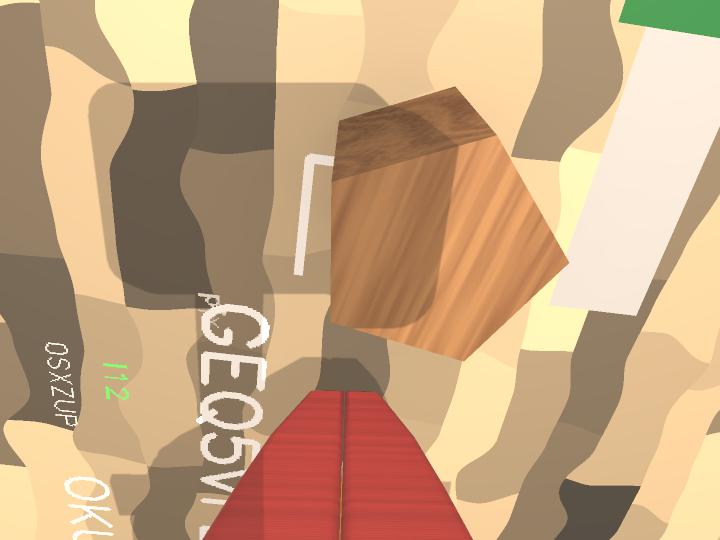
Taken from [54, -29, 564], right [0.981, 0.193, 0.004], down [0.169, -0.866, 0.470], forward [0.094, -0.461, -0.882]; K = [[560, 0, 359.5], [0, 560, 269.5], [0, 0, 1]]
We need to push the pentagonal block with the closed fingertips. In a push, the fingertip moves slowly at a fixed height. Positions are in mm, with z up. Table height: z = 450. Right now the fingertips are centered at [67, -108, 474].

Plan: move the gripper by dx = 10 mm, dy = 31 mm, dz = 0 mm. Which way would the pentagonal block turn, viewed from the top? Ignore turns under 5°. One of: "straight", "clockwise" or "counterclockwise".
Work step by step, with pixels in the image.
The push goes from [344, 403] to [429, 283].
In the image, it goes mostly up.
The center of mass is at [425, 213]. Projected to the push's height, it's at [428, 225].
The push's line passes right of the center of mass.
Pushing up, right of the center of mass, turns it counterclockwise.
Answer: counterclockwise
